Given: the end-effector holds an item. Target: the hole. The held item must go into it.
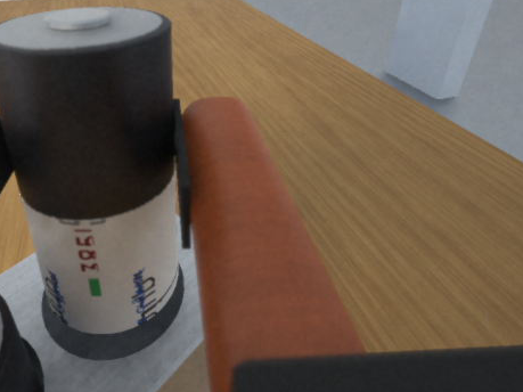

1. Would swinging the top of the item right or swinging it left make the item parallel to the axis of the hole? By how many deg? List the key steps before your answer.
Tip at x=113, y=272
50 mm back along its center line: x=79, y=23
If it were straight, that would be at x=70, y=28
The difference has a component of 9.7 px right
At about 7.39 px/mm, that's 9.7 / 7.39 = 1.3 mm
Its top leans asin(1.3 / 50) = 1° that way, so its tip points left
Answer: left, 1 degree
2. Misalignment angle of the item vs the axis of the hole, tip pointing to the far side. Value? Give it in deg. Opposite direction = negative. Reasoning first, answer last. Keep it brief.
If it were straight, the item would be seen about 39° from end-on
It's seen about 41° from end-on
Its top leans 41 - 39 = 2° to the far side, so its tip points to the near side
Answer: -2
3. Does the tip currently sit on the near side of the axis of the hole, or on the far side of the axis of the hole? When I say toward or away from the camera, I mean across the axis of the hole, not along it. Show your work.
Tip at x=113, y=272, hole at x=114, y=286
Gap along the axis ≈ 3.1 mm
Pushed straight in, it lands at x=115, y=282
Its miss has a component of 3.0 px to the far side
Scale that way ≈ 4.2 px/mm
Offset = 3.0 / 4.2 = 0.7 mm
Answer: far side
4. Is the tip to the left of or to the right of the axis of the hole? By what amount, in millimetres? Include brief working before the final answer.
Tip at x=113, y=272, hole at x=114, y=286
Gap along the axis ≈ 3.1 mm
Pushed straight in, it lands at x=115, y=282
Its miss has a component of 1.8 px right
Scale that way ≈ 5.05 px/mm
Offset = 1.8 / 5.05 = 0.4 mm
Answer: right, 0.4 mm
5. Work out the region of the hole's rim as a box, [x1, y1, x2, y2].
[41, 232, 183, 359]
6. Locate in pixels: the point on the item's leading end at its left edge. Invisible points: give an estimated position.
x=46, y=289
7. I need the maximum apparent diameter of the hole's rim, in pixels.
148 px
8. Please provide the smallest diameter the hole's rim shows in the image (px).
121 px
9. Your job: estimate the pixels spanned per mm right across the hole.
5.1
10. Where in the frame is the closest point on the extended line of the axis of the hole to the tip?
x=112, y=275
